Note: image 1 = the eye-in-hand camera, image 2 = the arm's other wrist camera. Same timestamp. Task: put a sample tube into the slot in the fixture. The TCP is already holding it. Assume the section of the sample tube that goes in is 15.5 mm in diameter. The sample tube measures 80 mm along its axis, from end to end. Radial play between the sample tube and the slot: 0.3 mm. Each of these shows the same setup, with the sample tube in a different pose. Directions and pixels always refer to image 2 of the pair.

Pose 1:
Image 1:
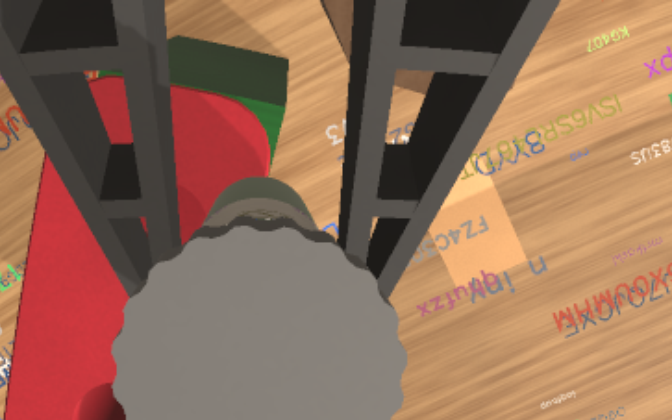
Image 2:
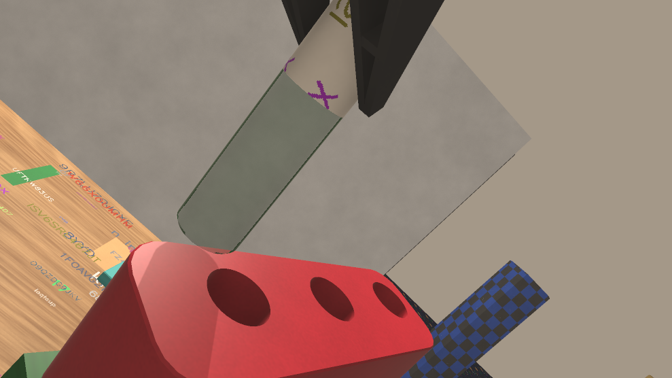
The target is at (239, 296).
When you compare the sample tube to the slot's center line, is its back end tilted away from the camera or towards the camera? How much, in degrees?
0°

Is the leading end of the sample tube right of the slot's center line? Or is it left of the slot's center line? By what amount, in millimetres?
14.6 mm left

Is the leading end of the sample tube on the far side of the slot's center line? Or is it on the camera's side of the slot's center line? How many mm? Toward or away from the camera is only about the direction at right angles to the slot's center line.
6.7 mm to the far side

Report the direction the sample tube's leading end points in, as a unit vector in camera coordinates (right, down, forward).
[-0.63, 0.73, 0.25]

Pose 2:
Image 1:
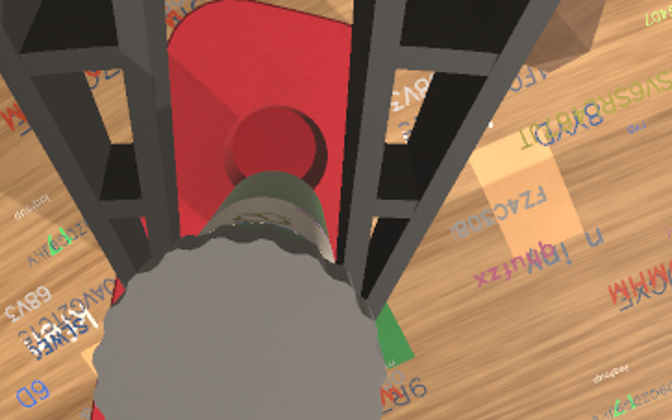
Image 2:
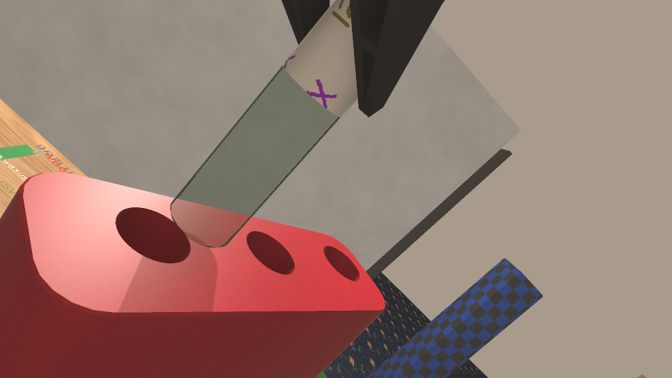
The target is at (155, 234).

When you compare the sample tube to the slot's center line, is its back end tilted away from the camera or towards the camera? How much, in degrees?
0°

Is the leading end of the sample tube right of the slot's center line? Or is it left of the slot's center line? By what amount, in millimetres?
6.0 mm right

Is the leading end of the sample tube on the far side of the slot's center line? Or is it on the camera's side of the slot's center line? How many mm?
7.8 mm to the far side

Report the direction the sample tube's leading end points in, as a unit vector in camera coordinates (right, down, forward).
[-0.67, 0.70, 0.25]

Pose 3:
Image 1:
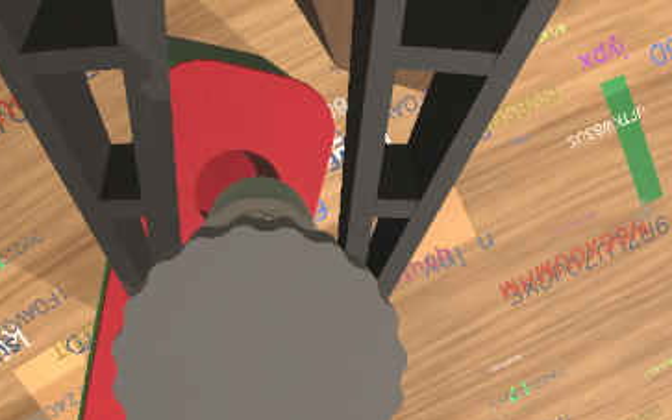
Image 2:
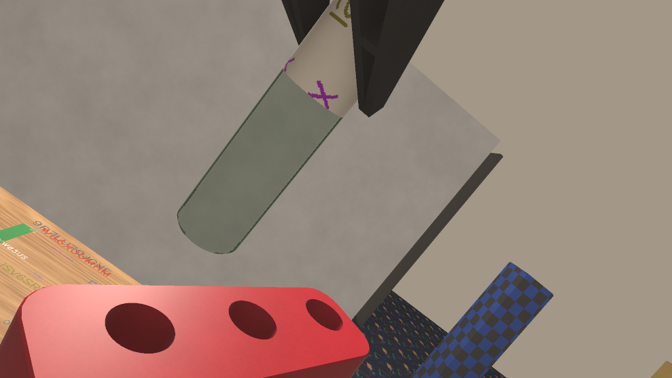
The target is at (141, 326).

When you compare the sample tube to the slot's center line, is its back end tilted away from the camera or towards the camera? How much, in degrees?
4° towards

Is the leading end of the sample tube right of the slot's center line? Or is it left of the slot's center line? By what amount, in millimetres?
1.7 mm right

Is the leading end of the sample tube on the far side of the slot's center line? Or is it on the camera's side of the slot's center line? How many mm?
2.5 mm to the far side

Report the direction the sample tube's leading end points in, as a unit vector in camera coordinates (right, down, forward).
[-0.63, 0.73, 0.25]
